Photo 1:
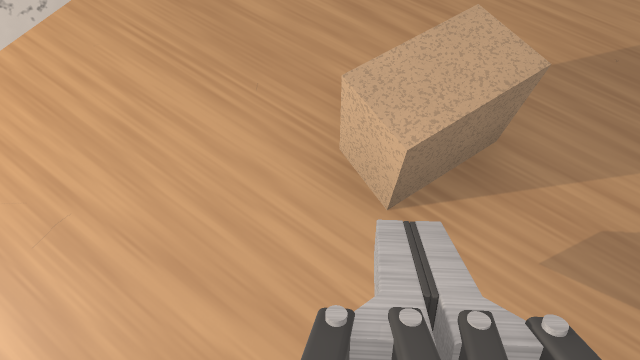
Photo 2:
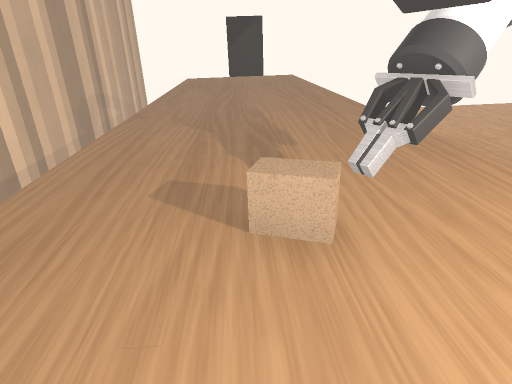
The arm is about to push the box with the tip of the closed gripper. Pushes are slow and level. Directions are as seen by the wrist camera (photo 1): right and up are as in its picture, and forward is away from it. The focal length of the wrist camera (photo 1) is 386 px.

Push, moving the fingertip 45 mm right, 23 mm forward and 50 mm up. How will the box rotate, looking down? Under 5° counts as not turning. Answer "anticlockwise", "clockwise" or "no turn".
anticlockwise
